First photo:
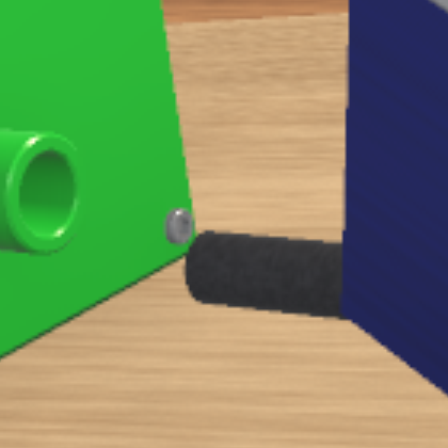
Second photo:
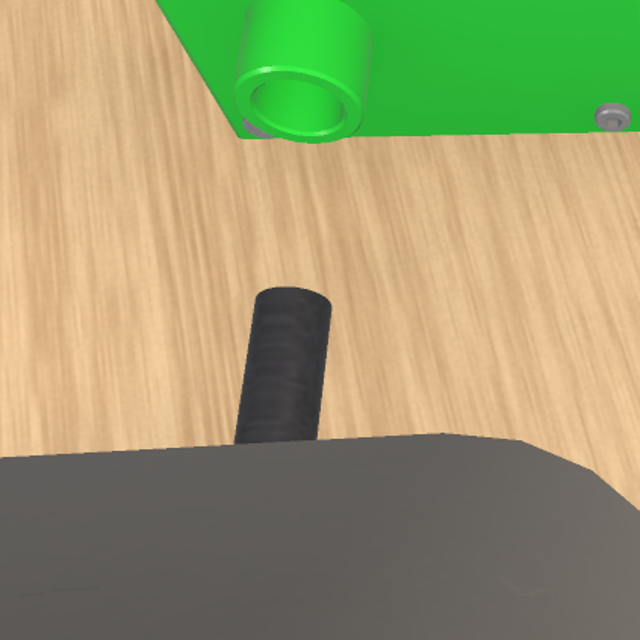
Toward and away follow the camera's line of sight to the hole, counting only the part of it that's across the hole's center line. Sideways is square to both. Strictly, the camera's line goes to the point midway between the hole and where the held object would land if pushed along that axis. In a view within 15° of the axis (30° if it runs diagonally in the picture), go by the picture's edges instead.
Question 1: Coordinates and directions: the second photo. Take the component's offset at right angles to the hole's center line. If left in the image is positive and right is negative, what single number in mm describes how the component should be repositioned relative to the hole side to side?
+2 mm
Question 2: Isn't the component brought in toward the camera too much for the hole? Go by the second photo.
No
